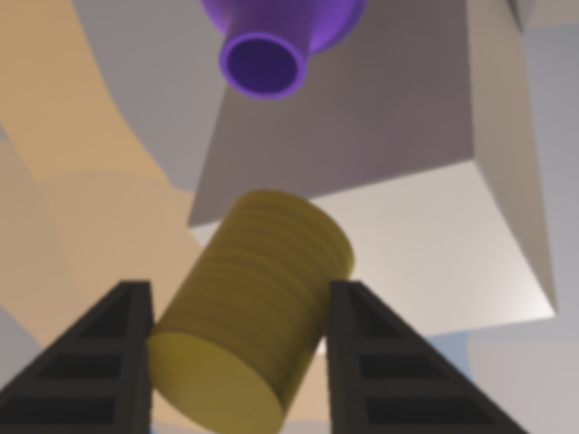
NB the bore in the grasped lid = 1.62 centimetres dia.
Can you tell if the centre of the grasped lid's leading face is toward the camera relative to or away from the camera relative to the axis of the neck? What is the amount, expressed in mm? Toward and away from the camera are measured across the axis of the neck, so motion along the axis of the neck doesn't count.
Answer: 4 mm away
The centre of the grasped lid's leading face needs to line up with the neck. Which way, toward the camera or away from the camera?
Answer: Toward
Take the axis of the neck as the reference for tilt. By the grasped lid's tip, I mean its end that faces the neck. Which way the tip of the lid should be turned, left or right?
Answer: It should be turned to the left.
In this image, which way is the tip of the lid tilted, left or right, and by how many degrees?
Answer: Right, 15.4 degrees
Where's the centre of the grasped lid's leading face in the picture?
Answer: (290, 240)
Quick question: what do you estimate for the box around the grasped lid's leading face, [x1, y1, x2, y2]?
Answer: [229, 187, 355, 289]
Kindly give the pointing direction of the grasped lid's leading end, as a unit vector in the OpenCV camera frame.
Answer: [0.43, -0.54, 0.72]
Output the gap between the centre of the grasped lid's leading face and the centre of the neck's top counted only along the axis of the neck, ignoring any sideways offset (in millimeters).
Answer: 32
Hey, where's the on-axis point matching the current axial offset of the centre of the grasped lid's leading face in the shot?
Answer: (227, 209)
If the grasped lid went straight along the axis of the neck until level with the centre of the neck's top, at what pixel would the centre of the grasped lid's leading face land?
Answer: (314, 94)
